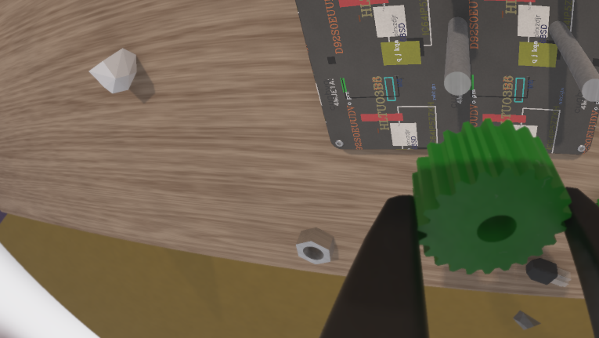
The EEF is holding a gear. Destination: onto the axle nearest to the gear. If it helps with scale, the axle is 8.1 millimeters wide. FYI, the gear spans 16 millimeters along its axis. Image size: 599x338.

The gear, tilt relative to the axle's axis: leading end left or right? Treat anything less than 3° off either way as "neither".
Left
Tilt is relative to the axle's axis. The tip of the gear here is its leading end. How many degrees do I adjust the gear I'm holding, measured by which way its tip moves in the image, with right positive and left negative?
11°
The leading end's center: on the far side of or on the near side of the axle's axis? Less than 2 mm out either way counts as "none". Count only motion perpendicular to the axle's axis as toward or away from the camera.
Far side
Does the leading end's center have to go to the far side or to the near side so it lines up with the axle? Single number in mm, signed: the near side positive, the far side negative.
4.5
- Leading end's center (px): (481, 177)
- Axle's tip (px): (457, 83)
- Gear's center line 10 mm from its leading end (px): (491, 209)
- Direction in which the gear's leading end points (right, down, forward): [-0.02, -0.73, 0.68]
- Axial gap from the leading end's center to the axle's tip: 37.5 mm
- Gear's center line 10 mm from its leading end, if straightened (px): (482, 209)
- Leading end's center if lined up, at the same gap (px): (455, 162)
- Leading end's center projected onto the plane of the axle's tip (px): (477, 96)
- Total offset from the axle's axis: 7.5 mm
